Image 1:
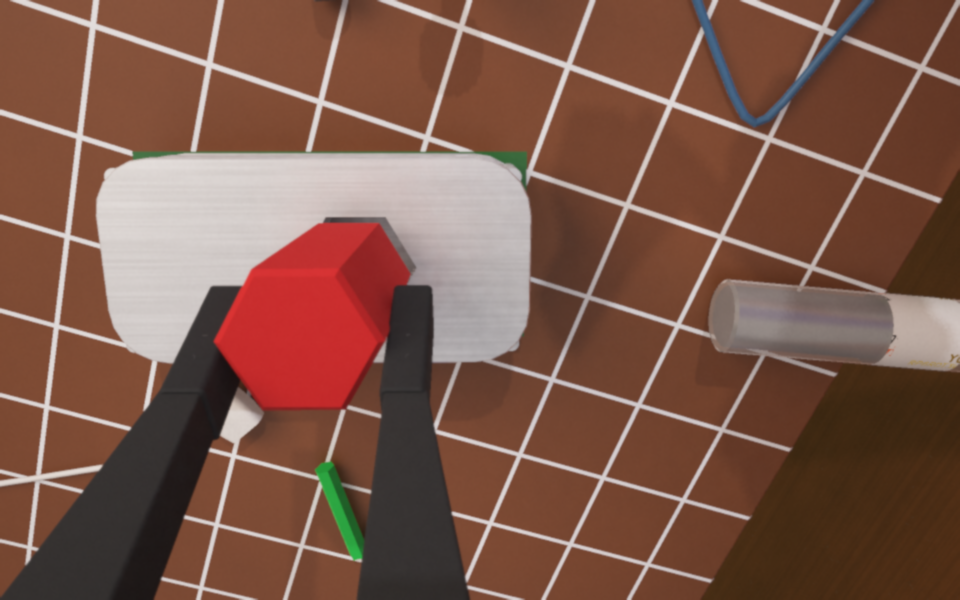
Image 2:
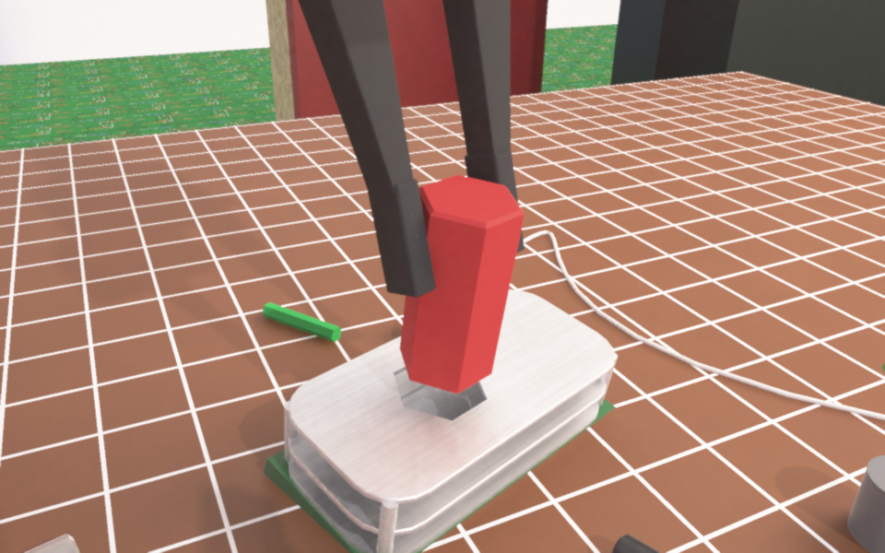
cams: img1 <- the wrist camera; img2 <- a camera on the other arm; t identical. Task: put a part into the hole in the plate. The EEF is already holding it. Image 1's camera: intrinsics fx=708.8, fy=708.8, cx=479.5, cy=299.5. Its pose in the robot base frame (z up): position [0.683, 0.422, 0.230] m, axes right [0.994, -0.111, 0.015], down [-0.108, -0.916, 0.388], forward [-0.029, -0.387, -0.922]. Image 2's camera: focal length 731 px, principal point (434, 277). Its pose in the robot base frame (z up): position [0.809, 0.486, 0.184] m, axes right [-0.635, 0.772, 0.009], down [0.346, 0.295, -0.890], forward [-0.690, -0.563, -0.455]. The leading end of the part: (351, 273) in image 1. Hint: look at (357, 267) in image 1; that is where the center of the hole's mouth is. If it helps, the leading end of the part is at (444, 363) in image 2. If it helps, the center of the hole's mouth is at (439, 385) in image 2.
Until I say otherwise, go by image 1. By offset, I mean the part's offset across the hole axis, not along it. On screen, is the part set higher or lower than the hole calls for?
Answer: higher
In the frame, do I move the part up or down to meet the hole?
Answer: down
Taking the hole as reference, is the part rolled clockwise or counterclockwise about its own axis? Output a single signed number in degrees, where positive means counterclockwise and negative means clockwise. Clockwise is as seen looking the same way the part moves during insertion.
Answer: 0.0
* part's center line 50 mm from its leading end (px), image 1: (314, 322)
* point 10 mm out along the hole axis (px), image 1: (352, 275)
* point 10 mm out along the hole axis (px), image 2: (443, 364)
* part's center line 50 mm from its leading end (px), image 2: (464, 238)
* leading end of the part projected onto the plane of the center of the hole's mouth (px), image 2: (441, 386)
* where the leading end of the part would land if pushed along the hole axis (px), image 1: (357, 265)
